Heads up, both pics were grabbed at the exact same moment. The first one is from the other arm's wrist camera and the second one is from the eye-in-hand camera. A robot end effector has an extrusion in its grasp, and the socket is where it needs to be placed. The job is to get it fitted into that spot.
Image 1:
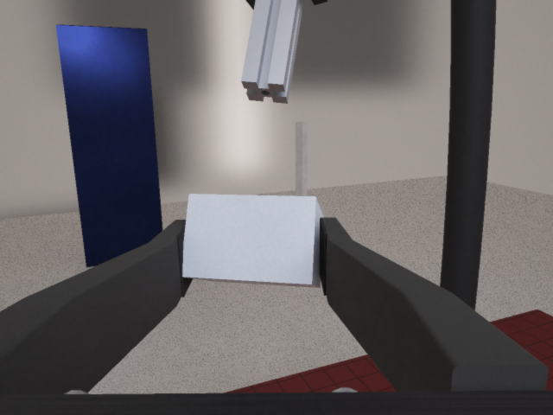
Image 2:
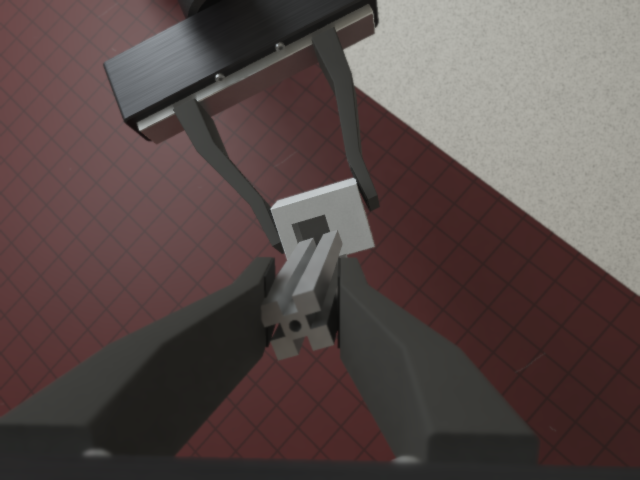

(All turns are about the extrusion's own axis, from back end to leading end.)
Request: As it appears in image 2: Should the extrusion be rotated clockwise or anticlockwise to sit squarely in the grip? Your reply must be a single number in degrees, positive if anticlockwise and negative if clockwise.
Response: -20
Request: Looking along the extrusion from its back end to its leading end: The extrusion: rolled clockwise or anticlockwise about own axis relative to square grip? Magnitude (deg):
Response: anticlockwise, 20 degrees
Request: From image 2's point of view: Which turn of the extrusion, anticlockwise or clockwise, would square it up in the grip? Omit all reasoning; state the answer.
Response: clockwise
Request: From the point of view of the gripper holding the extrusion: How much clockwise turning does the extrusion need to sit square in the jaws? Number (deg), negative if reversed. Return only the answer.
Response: 20
